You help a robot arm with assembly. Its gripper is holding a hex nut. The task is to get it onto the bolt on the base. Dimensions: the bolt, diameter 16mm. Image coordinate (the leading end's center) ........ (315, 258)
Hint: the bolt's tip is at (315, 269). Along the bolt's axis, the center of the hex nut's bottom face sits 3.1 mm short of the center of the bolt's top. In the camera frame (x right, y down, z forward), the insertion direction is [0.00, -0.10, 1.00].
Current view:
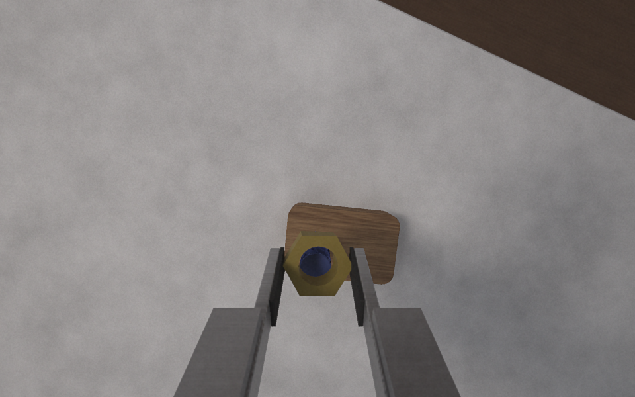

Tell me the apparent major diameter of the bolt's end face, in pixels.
30 px
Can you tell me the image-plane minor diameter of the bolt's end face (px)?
29 px
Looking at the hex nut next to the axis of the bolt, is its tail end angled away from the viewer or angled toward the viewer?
Toward
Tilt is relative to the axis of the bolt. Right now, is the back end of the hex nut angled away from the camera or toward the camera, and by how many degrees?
Toward the camera, 3 degrees
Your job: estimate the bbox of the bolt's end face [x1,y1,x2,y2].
[300, 254, 330, 283]
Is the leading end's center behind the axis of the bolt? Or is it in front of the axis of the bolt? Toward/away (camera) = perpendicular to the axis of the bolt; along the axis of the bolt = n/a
In front
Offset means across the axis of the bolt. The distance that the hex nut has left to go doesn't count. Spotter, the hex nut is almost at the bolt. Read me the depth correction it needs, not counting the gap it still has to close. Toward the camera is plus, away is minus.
-5.9 mm
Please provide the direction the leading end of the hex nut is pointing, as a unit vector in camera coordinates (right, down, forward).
[-0.08, -0.04, 1.00]
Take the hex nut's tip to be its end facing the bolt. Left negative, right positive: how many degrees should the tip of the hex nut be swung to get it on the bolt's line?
5°
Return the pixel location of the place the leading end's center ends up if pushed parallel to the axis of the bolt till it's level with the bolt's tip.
(315, 256)
